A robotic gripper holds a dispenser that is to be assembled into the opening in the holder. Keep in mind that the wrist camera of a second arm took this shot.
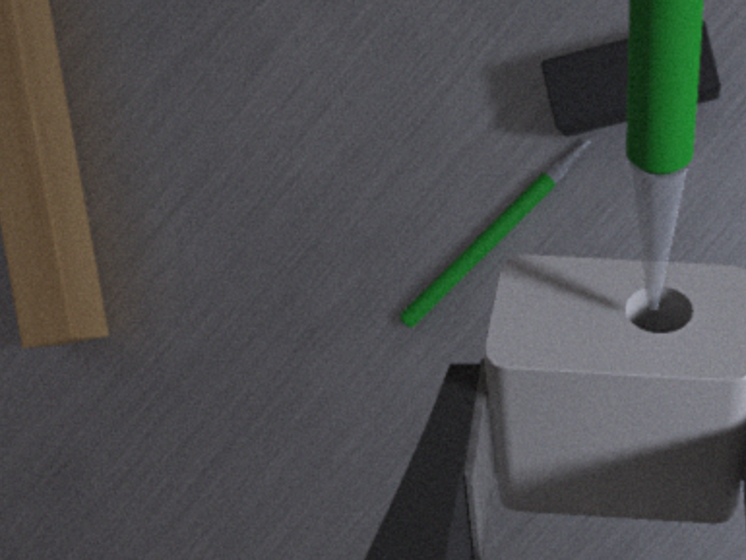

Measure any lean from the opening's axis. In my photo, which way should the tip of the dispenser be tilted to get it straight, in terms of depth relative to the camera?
Away from the camera
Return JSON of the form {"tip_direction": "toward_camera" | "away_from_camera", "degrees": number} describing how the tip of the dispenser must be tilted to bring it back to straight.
{"tip_direction": "away_from_camera", "degrees": 2}
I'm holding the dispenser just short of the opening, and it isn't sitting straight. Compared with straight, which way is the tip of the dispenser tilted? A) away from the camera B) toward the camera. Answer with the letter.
B
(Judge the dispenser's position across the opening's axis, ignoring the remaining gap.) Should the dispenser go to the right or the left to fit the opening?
It should go to the right.
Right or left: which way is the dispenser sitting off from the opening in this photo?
left
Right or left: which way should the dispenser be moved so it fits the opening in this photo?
right
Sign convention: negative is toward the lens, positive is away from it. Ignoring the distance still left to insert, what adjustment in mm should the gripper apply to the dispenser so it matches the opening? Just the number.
1.7
